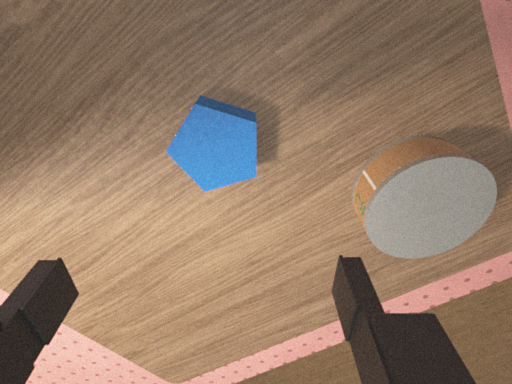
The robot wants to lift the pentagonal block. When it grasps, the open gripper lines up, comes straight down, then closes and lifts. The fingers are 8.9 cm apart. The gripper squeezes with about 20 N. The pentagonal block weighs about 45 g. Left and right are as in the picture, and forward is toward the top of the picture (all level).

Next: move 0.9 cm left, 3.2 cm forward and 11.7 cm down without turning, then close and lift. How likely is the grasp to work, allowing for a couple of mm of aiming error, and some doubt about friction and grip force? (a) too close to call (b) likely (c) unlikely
c

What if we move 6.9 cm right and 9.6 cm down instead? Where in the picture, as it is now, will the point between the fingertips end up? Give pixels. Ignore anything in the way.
(336, 153)
